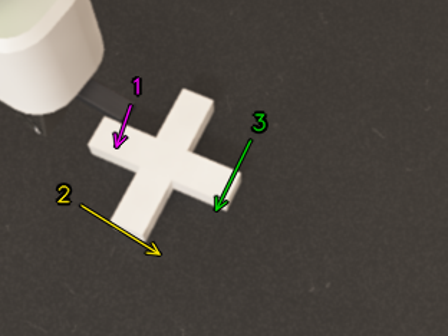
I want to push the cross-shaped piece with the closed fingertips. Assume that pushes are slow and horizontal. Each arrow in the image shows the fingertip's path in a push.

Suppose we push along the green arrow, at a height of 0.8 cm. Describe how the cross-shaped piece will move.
It slides, and turns clockwise by about 30° (seen from above).
